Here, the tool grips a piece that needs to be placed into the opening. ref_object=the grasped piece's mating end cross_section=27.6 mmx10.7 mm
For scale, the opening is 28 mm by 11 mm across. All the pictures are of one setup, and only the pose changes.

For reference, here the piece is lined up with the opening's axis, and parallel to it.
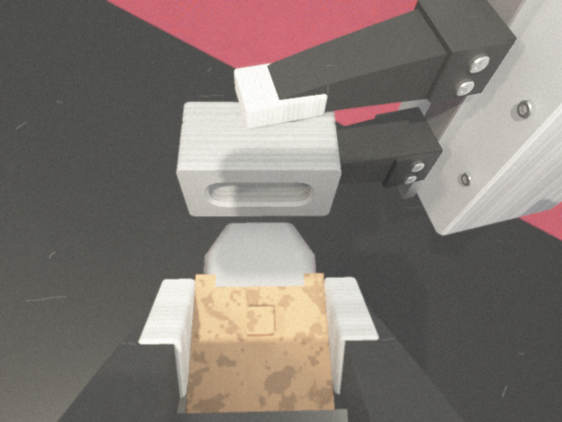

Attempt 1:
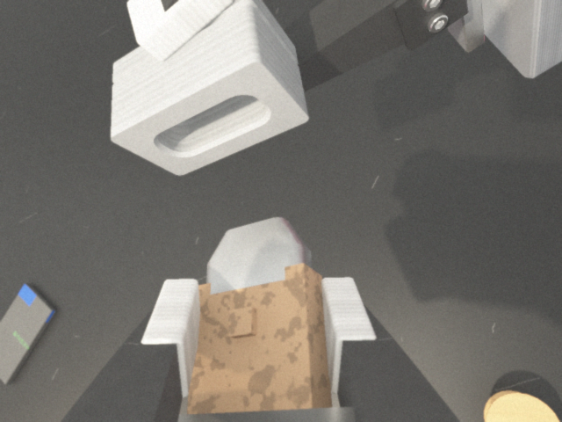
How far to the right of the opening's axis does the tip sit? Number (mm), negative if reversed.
9.0
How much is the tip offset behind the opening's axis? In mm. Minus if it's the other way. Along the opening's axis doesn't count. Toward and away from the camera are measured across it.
18.4
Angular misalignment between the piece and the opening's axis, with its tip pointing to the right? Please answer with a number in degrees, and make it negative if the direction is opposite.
6
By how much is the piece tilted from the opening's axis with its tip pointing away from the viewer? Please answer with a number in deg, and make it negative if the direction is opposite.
5
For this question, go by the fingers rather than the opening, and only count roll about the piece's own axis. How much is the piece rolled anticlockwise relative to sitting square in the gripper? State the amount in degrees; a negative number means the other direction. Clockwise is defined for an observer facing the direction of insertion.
31
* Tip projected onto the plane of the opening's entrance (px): (250, 165)
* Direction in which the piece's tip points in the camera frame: [-0.02, -0.88, 0.47]

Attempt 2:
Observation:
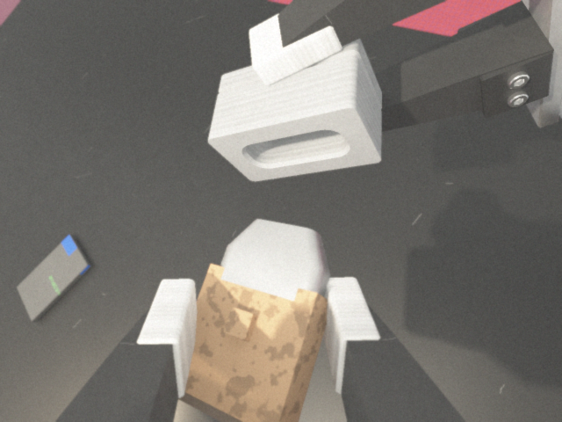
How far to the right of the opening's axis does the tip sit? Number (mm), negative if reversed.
0.6
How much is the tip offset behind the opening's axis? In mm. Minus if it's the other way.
1.9
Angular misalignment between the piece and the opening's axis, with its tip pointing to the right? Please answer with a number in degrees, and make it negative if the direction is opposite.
12
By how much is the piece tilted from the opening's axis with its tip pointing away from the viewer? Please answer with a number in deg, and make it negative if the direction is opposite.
-7
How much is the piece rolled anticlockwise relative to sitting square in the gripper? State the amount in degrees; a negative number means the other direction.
29
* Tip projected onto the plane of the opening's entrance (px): (295, 155)
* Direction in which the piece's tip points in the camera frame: [0.31, -0.91, 0.26]

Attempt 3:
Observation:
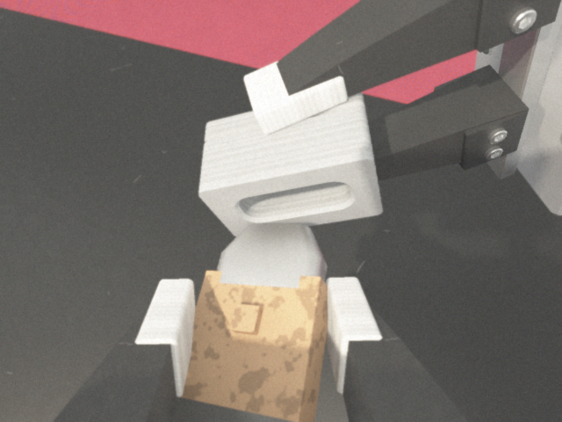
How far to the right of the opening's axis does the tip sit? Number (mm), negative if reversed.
-4.0
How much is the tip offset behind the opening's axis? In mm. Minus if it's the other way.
8.0
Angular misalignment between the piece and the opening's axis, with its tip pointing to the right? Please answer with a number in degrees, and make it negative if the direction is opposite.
12
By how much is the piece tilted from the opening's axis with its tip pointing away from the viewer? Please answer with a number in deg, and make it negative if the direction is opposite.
-3
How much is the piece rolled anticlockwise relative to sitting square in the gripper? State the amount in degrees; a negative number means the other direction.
24
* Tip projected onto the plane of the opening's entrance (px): (279, 220)
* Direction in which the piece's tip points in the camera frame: [0.19, -0.87, 0.46]

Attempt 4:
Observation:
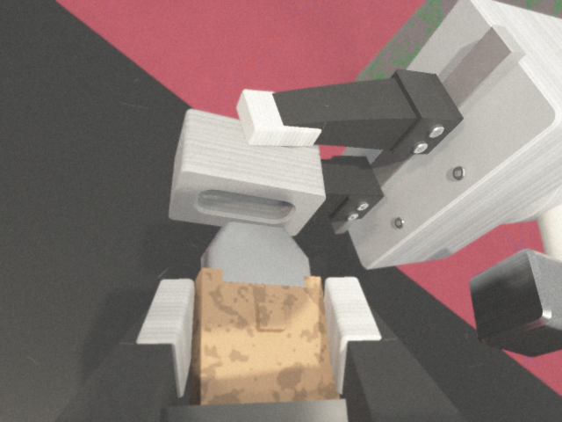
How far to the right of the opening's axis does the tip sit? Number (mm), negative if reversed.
2.2
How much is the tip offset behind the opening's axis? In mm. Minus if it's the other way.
-5.7
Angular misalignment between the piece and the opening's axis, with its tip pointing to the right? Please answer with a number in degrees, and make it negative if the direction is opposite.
-2
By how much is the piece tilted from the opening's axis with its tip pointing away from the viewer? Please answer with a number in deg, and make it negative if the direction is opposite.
1
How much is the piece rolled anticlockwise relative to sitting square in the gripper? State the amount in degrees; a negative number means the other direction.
-20
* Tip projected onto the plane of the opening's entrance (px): (253, 196)
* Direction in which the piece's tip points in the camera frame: [-0.09, -0.84, 0.54]

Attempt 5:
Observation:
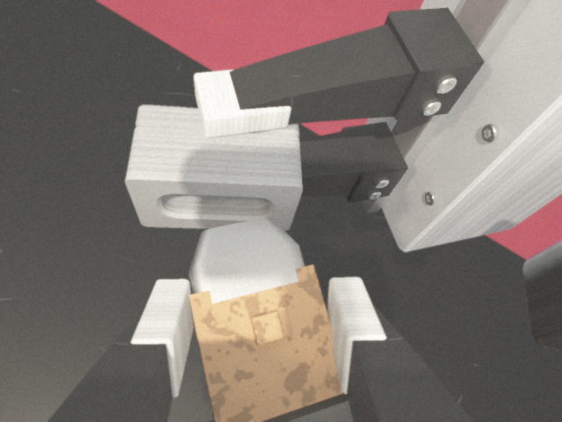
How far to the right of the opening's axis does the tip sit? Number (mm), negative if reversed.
5.3
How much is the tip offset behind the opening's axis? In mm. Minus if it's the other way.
-1.3
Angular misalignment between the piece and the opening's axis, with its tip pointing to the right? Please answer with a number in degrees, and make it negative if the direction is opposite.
-15
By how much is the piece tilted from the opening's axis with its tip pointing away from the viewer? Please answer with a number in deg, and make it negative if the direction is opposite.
-12
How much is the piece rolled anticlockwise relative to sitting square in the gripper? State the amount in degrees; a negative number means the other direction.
-10
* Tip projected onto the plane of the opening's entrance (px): (237, 206)
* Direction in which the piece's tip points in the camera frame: [-0.26, -0.94, 0.23]

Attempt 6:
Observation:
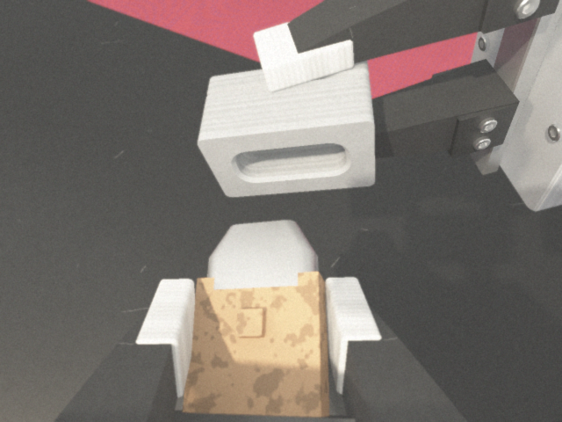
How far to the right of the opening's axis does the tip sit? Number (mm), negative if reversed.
-5.8
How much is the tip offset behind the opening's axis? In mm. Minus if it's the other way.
11.6
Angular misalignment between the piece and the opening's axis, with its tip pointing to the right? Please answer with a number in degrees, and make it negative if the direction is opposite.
-1
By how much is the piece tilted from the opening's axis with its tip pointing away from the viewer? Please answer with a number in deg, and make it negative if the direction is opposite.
-6
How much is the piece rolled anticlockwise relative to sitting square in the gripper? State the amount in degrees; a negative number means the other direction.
18
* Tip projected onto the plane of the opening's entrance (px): (266, 189)
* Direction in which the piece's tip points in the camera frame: [0.03, -0.90, 0.43]

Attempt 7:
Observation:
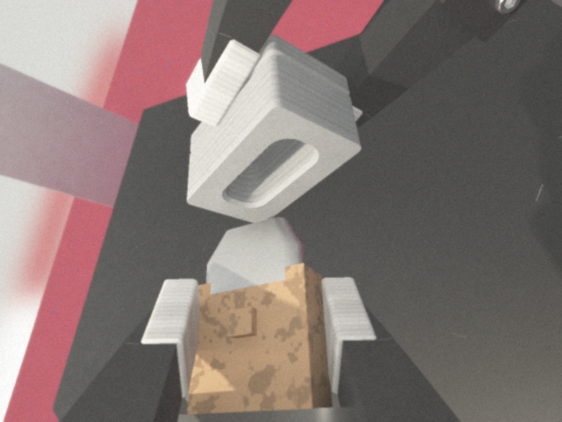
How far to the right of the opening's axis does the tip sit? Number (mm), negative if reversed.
-3.1
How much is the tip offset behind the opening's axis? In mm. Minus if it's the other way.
13.0
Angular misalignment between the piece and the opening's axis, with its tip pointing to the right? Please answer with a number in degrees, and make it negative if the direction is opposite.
2
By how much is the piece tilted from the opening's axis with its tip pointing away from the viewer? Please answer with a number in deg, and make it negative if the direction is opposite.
-2
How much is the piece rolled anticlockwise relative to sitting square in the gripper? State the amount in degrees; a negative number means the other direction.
31
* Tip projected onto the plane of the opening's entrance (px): (256, 205)
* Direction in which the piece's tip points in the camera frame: [-0.02, -0.88, 0.47]
